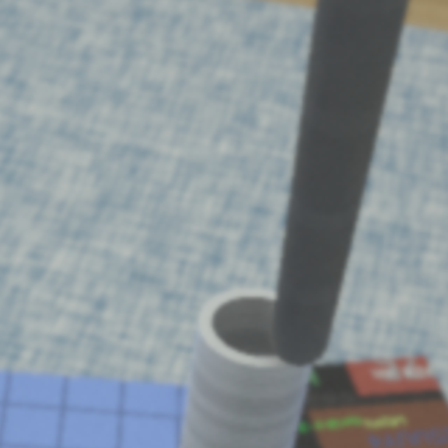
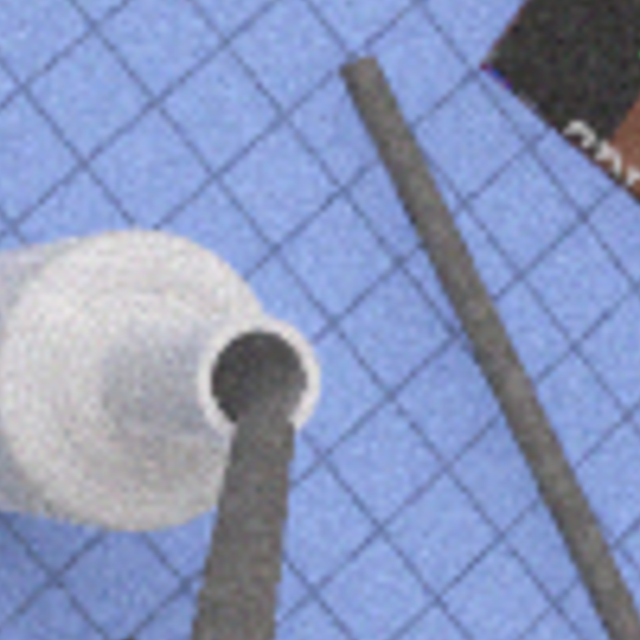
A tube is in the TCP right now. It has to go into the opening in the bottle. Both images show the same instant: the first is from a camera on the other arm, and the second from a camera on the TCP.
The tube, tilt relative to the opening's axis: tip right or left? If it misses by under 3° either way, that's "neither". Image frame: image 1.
neither
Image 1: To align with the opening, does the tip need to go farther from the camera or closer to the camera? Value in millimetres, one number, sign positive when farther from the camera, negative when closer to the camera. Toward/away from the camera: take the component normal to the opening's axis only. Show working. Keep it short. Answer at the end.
Image 1: tip at x=299, y=339, opening at x=258, y=326
Image 2: tip at x=264, y=434, opening at x=258, y=381
Let g be the gap along the axis, d the offset away from image 1's camera, and s the offset to the right in image 1
s ≈ 4.2 mm
In image 1 it looks -0.6 mm out along the axis: 0.77 g + 0.64 d - 0.01 s = -0.6
In image 2 it looks 0.5 mm out along the axis: 0.33 g + 0.81 d + 0.49 s = 0.5
Solving: g = 1.3 mm, d = -2.5 mm
Final answer: 2.5
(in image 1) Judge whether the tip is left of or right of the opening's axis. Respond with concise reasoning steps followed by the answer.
Tip at x=299, y=339, opening at x=258, y=326
Gap along the axis ≈ 1.3 mm
Pushed straight in, it lands at x=297, y=349
Its miss has a component of 42.9 px right
Scale that way ≈ 10.21 px/mm
Offset = 42.9 / 10.21 = 4.2 mm
Final answer: Right
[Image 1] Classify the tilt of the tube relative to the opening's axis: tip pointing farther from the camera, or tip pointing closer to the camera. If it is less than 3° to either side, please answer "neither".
Farther
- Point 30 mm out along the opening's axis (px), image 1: x=310, y=48
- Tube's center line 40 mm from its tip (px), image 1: x=347, y=81
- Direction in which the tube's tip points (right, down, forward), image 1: [0.08, 0.35, 0.94]
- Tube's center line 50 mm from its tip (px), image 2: x=241, y=574
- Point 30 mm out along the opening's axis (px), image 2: x=380, y=381
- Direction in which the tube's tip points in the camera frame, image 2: [0.02, -0.24, 0.97]
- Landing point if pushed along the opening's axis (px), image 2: x=259, y=433
